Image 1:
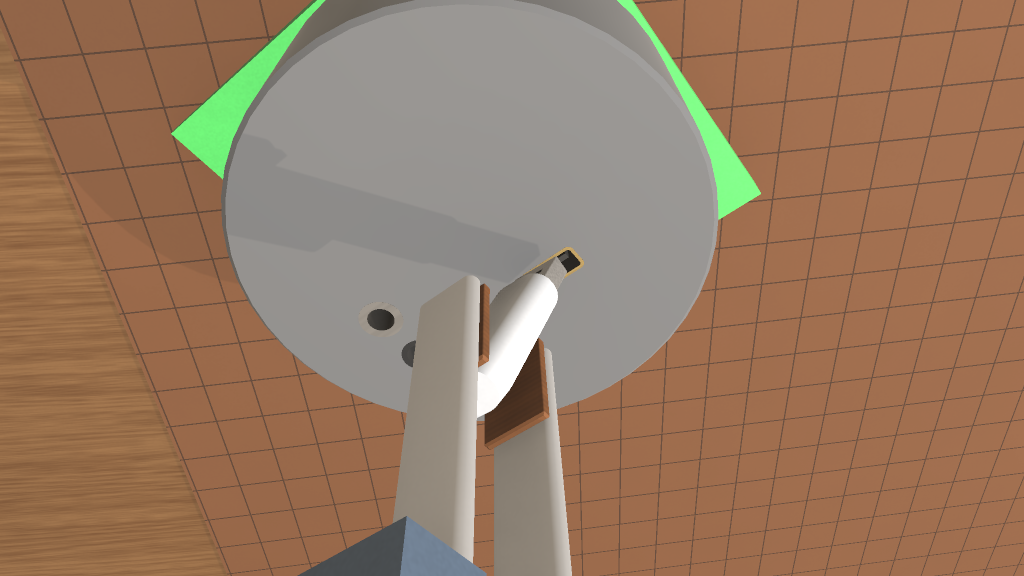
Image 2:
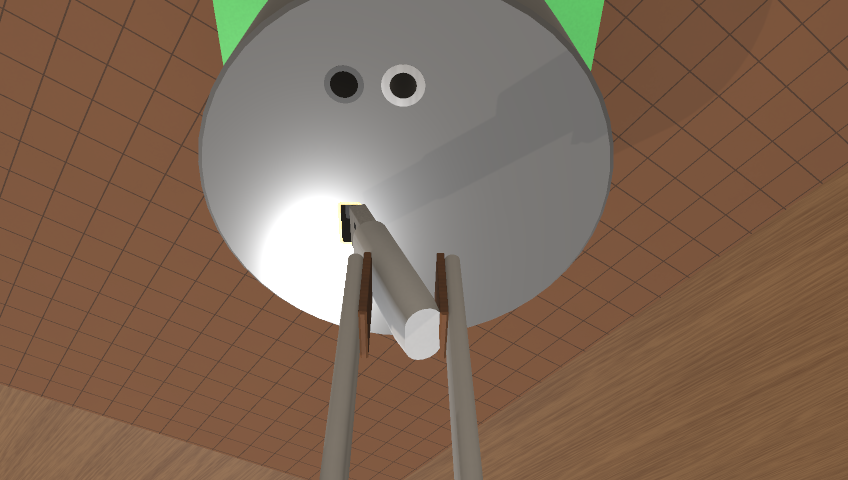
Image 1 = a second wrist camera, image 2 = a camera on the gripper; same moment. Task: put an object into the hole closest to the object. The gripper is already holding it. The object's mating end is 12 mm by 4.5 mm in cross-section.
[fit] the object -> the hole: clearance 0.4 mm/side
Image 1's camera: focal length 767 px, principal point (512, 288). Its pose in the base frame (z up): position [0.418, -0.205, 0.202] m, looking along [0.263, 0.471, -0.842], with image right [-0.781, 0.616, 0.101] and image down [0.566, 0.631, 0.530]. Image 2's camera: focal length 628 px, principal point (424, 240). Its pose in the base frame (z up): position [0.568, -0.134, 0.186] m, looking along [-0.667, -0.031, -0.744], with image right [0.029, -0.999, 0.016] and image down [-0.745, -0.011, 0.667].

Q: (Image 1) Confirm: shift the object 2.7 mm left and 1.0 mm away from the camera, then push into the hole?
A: No. That move goes the wrong way. Swing the object's back end 16° right and 13° away from the camera, pivoting on its leading end. Shift the object 2.7 mm right and 1.0 mm away from the camera. Then guide it straight in.
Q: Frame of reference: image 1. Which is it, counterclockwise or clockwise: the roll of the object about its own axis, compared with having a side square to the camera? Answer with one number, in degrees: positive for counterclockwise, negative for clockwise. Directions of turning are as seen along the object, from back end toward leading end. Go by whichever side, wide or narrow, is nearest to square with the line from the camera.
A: -25
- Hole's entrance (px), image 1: (552, 270)
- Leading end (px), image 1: (541, 275)
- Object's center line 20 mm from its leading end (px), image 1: (516, 314)
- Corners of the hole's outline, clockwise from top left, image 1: (523, 277), (568, 248), (581, 263), (537, 291)
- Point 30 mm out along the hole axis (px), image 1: (561, 356)
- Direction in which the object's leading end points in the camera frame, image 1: [0.28, -0.41, 0.87]
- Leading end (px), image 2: (358, 224)
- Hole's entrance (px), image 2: (350, 223)
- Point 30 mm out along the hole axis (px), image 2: (341, 294)
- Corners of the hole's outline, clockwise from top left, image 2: (340, 204), (359, 204), (360, 242), (342, 241)
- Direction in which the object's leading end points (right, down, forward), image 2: [-0.35, -0.46, 0.82]
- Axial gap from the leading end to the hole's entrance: 3.0 mm
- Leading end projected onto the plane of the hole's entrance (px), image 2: (358, 218)
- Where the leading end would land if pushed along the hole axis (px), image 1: (540, 268)
